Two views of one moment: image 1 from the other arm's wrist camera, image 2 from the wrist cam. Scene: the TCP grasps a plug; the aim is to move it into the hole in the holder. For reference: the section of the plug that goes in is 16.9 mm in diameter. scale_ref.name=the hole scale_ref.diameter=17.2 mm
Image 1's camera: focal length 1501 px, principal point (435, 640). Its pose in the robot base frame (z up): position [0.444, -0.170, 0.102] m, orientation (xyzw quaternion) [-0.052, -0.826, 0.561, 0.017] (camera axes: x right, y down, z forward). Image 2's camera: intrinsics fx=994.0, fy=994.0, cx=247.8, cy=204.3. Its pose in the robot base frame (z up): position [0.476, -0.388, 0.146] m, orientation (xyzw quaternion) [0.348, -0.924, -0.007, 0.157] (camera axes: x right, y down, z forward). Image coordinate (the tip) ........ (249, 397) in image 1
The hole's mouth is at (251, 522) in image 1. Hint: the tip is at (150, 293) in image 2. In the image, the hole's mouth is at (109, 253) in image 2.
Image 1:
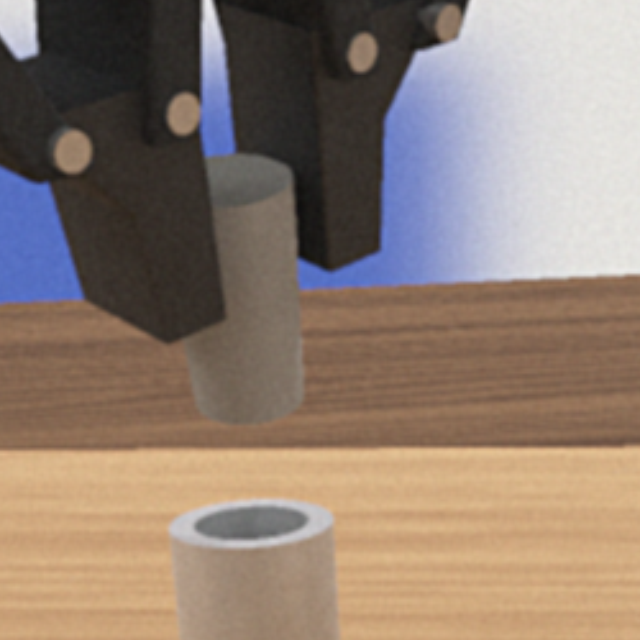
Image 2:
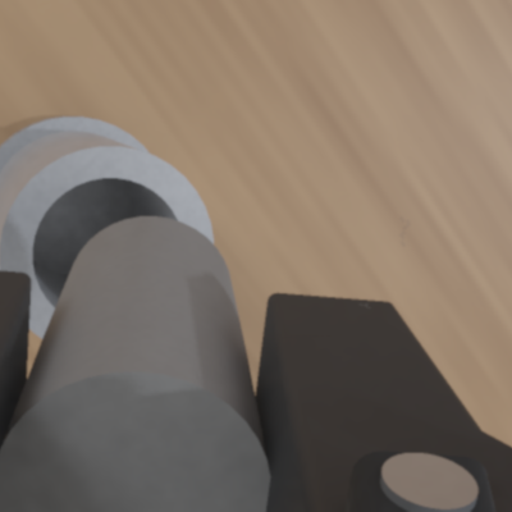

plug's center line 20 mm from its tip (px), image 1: (234, 267)
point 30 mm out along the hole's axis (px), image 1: (235, 317)
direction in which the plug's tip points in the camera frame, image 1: [0.03, 0.77, 0.63]
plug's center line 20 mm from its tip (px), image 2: (141, 400)
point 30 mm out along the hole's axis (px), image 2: (165, 313)
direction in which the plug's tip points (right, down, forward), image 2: [-0.06, -0.32, 0.94]
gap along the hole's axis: 18.6 mm
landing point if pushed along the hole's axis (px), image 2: (118, 258)
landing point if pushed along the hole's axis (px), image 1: (259, 521)
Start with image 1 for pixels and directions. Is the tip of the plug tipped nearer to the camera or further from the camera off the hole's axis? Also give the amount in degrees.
17° further
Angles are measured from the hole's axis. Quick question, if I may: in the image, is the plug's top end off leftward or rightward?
It is off 2° leftward.
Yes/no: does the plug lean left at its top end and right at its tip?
yes
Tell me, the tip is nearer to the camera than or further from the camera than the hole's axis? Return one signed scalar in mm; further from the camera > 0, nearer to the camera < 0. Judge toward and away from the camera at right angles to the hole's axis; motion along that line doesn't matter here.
0.1
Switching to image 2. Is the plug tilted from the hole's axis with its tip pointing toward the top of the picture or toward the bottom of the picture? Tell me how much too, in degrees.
12° up
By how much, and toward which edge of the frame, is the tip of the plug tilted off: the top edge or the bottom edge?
12° toward the top edge
